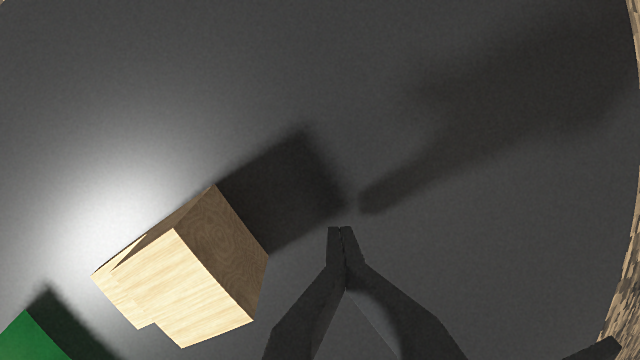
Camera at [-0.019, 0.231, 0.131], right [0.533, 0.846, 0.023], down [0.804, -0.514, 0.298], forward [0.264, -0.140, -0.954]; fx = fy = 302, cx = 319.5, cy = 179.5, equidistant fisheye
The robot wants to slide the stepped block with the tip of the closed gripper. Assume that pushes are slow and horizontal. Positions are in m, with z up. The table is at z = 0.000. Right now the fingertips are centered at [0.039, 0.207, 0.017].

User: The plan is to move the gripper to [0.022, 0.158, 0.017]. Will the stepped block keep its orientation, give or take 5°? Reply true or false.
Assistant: true

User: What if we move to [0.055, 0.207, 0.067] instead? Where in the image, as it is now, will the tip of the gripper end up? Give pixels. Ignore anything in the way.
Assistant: [376, 348]

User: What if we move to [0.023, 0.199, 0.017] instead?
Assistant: [302, 219]
